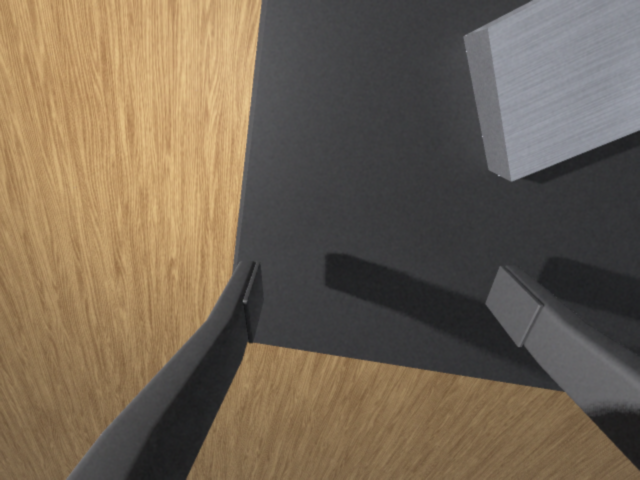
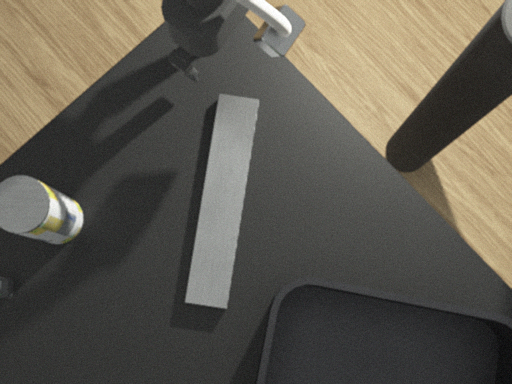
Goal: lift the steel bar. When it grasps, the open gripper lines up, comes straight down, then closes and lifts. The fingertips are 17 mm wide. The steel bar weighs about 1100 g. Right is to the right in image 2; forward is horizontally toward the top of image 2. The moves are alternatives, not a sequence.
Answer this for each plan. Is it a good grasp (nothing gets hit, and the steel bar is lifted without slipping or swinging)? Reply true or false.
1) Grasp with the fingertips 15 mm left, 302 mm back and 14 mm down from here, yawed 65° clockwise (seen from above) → false
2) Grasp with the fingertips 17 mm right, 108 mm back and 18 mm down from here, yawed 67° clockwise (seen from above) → false
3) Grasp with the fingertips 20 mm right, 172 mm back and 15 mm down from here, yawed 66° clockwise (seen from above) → true
